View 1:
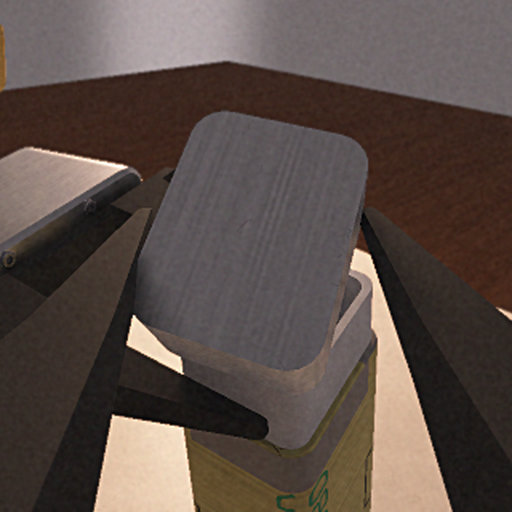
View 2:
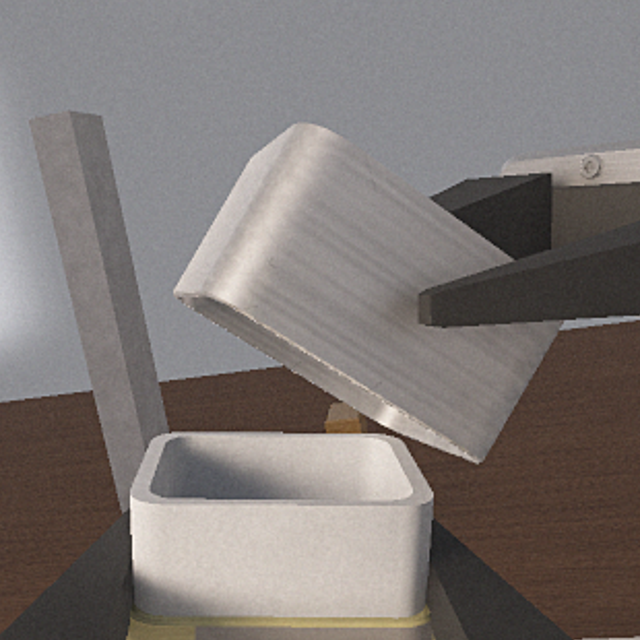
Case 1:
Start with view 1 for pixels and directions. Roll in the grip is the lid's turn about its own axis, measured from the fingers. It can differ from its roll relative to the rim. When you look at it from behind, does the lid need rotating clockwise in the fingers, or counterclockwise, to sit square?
counterclockwise

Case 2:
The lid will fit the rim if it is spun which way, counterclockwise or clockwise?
clockwise

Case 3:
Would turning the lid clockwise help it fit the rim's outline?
Yes.

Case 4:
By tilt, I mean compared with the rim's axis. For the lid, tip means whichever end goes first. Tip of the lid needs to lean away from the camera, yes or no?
No

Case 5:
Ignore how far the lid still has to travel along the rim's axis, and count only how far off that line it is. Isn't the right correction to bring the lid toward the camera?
No

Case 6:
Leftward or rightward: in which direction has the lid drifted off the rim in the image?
Leftward

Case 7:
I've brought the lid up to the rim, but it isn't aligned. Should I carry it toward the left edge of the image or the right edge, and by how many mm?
The right edge, 3 mm

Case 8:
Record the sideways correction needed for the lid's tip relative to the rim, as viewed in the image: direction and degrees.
Left, 4°
